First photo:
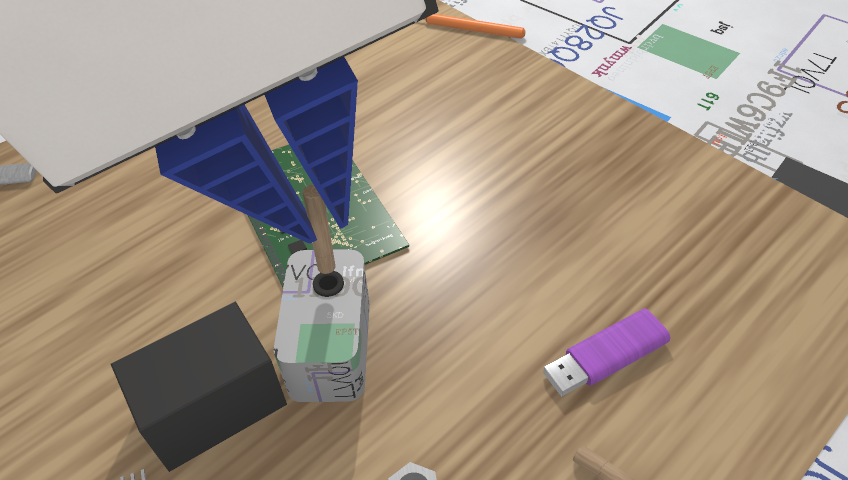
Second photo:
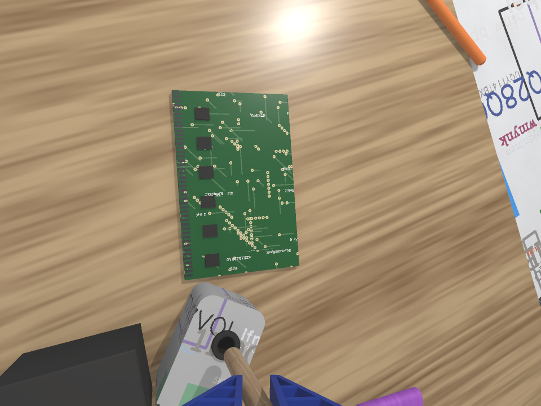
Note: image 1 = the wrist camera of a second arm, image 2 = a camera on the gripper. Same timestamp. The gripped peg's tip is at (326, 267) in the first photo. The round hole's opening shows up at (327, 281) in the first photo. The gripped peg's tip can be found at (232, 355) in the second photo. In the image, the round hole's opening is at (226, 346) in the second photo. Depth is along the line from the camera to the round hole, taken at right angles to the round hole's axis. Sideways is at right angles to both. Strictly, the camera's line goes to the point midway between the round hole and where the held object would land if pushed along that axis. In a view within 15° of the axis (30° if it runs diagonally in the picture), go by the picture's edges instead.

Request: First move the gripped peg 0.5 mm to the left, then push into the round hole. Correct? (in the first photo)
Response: Yes. It's already straight, so go ahead.
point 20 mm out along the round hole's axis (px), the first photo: (320, 247)
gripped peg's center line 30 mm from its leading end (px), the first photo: (316, 211)
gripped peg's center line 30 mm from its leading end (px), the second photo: (253, 395)
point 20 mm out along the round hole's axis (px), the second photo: (237, 367)
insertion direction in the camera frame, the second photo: [-0.30, 0.02, 0.95]
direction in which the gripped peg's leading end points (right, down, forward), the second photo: [-0.32, 0.01, 0.95]
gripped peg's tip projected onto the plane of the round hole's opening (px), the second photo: (227, 347)
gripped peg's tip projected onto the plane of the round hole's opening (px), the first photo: (329, 282)
